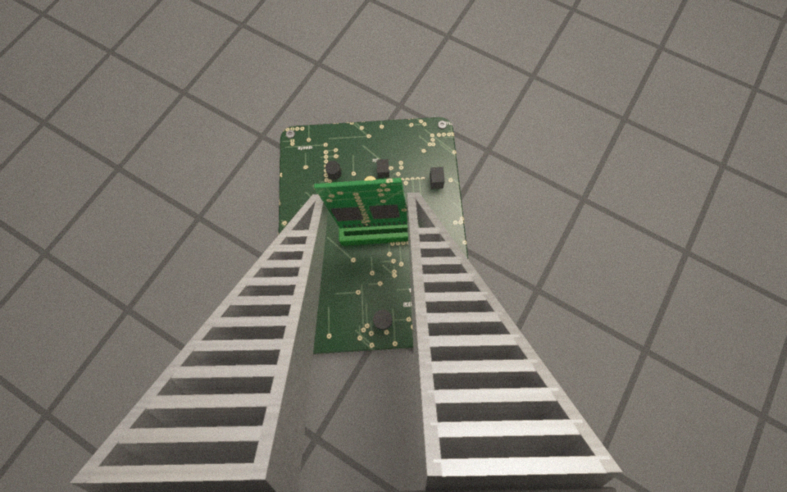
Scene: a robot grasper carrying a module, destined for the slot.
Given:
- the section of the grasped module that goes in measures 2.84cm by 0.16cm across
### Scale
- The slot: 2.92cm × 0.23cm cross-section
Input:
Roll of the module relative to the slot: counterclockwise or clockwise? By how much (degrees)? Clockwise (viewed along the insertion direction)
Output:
2.5° clockwise

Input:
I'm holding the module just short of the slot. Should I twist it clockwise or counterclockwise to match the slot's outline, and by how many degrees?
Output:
Counterclockwise, 2.5 degrees.

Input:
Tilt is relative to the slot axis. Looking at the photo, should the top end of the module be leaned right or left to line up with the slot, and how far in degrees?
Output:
Right, 5.3°

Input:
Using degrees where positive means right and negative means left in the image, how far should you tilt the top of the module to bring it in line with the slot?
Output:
5.3°

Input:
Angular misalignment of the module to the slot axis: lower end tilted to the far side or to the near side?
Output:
Near side

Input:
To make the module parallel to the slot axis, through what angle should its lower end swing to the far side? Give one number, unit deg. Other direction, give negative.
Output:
4.1

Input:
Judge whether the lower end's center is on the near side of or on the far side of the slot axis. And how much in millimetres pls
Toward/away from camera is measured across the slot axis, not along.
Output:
2.2 mm to the near side

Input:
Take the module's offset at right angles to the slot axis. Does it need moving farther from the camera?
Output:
Yes.

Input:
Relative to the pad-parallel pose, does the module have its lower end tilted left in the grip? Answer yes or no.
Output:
No

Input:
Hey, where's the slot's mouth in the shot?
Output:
[376, 231]

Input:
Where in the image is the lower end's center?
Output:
[374, 224]

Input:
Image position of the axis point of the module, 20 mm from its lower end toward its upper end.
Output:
[365, 203]

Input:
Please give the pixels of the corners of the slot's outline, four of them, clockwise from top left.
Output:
[343, 231], [409, 227], [409, 232], [343, 236]

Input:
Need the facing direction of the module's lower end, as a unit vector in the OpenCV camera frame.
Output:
[0.11, 0.33, 0.94]

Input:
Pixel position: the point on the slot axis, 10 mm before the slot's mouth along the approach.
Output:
[375, 224]

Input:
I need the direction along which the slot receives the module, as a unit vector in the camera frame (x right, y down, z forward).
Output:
[0.01, 0.28, 0.96]

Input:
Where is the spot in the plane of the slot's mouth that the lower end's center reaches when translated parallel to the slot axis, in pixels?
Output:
[376, 236]
